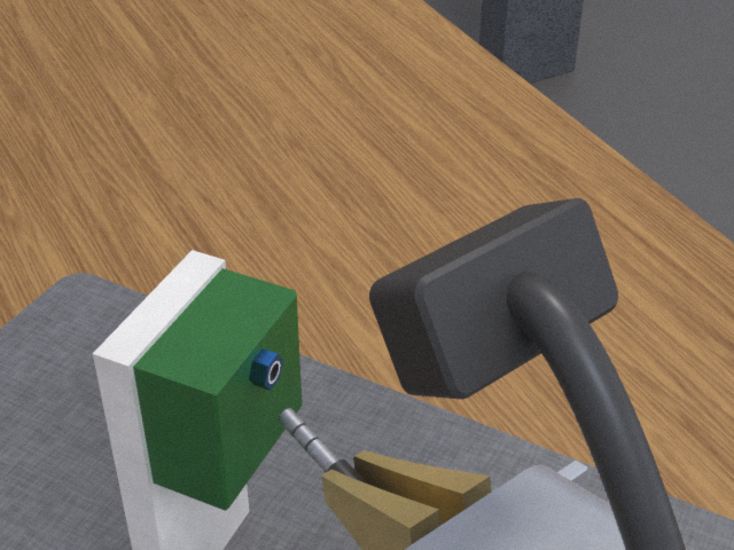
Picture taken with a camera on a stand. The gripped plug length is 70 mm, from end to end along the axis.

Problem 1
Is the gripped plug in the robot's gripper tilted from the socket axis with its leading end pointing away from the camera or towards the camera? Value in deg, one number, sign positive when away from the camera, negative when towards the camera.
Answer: 12
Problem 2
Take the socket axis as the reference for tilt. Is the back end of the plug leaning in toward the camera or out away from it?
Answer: toward
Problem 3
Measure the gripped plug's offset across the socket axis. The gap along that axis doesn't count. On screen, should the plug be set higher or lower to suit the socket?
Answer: higher
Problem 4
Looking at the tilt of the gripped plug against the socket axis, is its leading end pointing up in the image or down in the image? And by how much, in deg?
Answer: up, 24°
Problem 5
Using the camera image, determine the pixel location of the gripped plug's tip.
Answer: [283, 413]
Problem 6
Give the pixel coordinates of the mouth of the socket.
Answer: [274, 372]
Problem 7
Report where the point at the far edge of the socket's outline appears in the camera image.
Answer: [277, 373]
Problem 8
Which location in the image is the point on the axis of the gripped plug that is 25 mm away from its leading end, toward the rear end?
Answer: [326, 460]
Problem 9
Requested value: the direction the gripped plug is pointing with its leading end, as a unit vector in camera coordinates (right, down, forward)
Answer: [-0.63, -0.58, 0.52]
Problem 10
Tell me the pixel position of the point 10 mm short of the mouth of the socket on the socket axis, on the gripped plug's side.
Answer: [298, 380]
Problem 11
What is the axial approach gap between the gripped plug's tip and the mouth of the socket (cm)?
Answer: 0.84 cm
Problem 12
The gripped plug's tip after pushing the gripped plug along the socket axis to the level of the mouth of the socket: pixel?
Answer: [263, 406]
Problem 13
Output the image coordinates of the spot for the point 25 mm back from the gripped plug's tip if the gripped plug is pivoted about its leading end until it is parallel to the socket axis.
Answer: [347, 435]
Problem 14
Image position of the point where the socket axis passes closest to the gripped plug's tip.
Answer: [294, 379]
